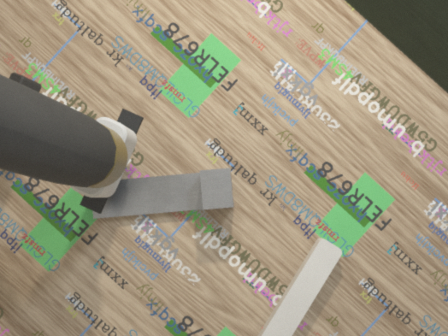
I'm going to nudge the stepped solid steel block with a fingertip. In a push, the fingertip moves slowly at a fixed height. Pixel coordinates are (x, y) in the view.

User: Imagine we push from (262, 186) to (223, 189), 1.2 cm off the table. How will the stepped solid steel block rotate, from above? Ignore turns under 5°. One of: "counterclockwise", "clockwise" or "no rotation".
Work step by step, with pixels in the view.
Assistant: In the view, it goes mostly left.
The center of mass is at (185, 192).
The push's line passes through the center of mass.
Pushing left, through the center of mass, slides it with almost no turn.
Answer: no rotation
